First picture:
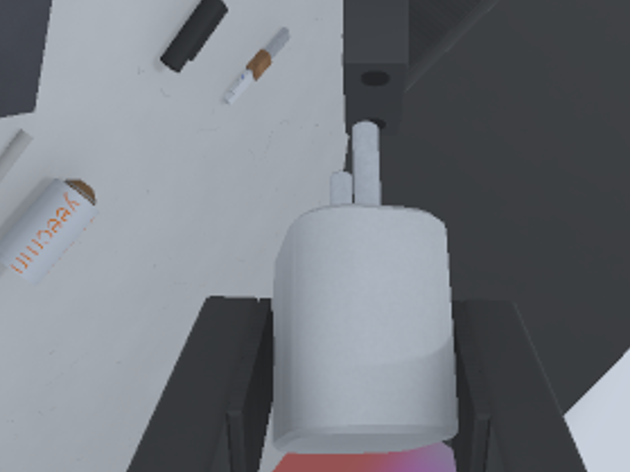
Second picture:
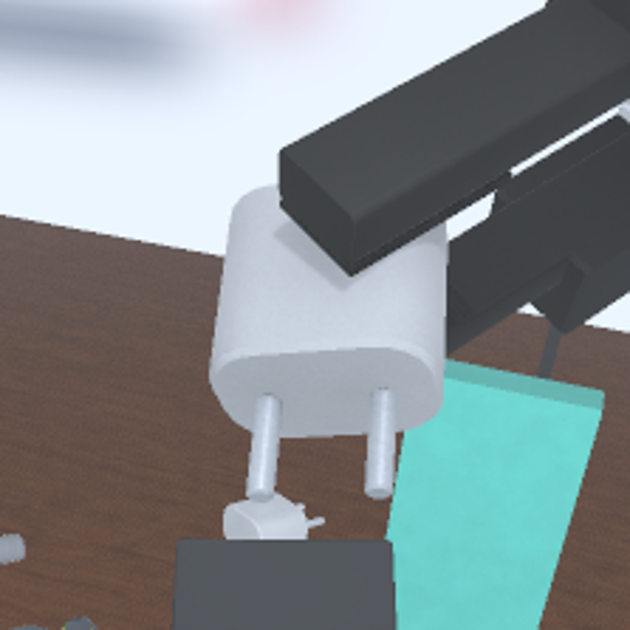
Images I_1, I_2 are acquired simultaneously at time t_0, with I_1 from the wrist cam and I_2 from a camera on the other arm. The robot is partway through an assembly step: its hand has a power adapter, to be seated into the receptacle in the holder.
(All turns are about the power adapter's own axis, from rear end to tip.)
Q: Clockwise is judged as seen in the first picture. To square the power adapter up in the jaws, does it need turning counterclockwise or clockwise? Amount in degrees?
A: counterclockwise, 14 degrees
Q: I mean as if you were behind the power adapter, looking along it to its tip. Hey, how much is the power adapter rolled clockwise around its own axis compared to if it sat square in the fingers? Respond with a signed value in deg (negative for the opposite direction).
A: 14
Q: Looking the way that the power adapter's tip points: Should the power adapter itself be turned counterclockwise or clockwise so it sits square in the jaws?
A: counterclockwise
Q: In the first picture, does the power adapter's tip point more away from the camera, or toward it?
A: away
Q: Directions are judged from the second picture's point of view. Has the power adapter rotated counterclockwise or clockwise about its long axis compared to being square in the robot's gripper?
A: counterclockwise
